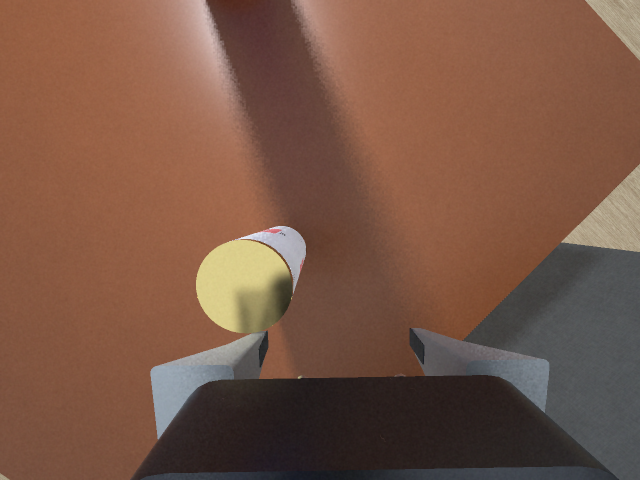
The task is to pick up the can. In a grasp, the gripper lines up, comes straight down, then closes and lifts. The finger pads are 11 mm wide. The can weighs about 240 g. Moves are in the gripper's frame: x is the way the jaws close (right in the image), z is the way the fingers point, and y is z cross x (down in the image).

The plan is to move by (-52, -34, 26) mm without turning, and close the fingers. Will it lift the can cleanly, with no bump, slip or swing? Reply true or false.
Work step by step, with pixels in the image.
Open fingertips: (199, 274) and (321, 271)
Their height above the table: 99 mm
Way in: clear.
The fingers overlap it by 35 mm from their tips.
Width at the pads: 52 mm
Once gripped, the pads press on it head-on.
Weight: about 240 g
Center of mass: (270, 262), 1 mm horizontally from the middle of where it's gripped
The pads can hold that.
Answer: true
